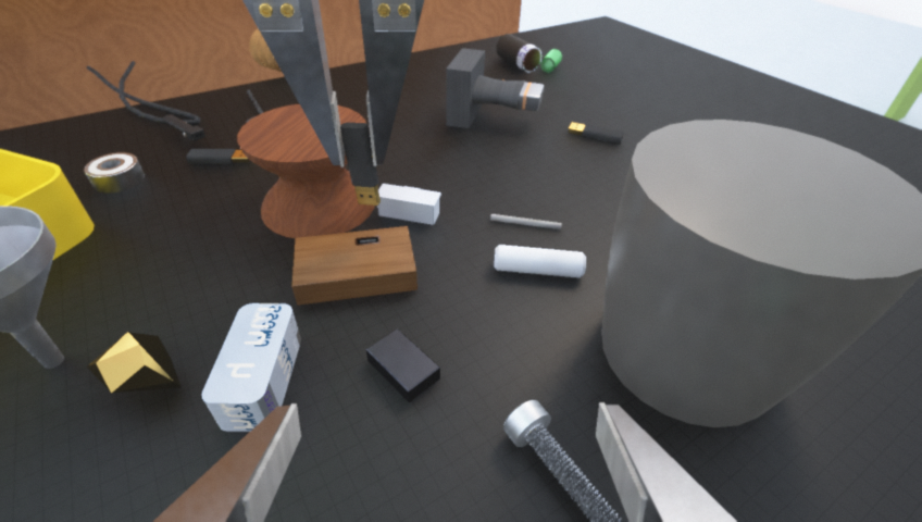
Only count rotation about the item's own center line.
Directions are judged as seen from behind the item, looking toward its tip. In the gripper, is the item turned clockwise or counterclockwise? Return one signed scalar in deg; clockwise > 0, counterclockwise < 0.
22
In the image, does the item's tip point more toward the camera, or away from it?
Away
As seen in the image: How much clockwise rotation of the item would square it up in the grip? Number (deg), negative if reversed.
-22
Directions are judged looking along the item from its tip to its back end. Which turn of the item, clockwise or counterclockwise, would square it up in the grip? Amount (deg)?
Clockwise, 22 deg
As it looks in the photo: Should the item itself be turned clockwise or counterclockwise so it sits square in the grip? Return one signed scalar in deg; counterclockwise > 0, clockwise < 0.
22
